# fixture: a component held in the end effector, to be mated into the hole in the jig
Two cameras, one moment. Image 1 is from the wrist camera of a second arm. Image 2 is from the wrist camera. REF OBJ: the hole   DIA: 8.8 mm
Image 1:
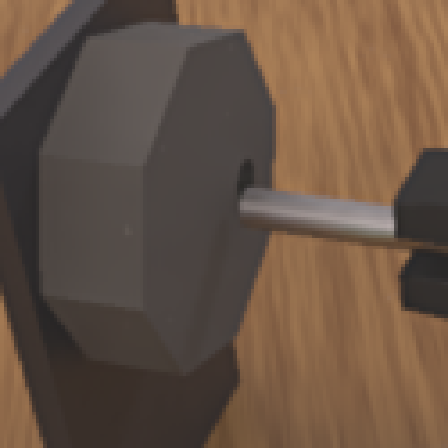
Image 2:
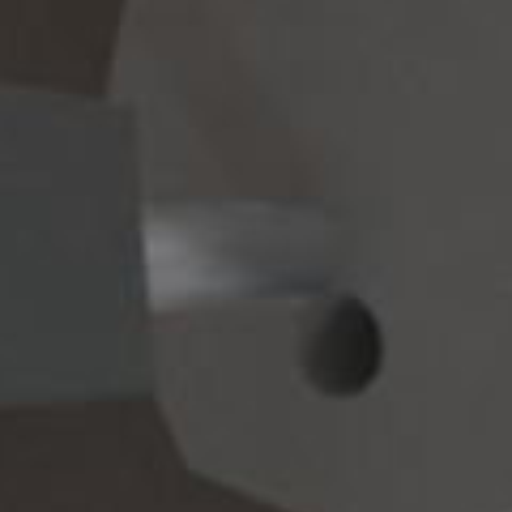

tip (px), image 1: (247, 207)
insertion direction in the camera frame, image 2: [0.43, -0.04, 0.90]
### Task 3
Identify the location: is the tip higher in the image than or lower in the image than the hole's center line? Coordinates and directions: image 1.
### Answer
lower
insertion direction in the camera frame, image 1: [-0.93, -0.13, 0.34]
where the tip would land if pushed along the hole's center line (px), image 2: (324, 253)
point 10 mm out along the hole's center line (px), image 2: (264, 353)
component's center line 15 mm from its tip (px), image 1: (322, 218)
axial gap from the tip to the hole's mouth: 3.3 mm
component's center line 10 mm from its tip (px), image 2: (222, 256)
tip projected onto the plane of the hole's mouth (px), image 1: (231, 205)
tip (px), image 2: (301, 254)
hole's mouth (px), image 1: (245, 181)
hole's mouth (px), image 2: (338, 345)
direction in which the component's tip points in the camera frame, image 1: [-0.93, -0.14, 0.33]
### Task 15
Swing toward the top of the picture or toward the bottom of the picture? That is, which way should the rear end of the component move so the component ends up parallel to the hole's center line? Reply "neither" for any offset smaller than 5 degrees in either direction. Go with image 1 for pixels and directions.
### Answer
neither
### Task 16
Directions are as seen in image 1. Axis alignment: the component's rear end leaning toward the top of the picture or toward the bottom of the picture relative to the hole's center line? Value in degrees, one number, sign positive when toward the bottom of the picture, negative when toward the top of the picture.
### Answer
+0.8
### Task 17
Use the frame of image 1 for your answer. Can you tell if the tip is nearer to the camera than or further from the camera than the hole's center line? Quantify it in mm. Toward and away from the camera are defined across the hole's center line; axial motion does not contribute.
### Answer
5.9 mm nearer
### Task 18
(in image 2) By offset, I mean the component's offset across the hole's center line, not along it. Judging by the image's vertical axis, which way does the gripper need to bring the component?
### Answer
Down
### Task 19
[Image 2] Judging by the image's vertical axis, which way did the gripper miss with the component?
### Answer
Up
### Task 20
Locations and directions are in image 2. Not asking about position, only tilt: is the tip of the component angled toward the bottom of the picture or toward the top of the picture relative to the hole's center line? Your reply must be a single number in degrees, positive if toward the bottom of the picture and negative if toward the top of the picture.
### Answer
0.0
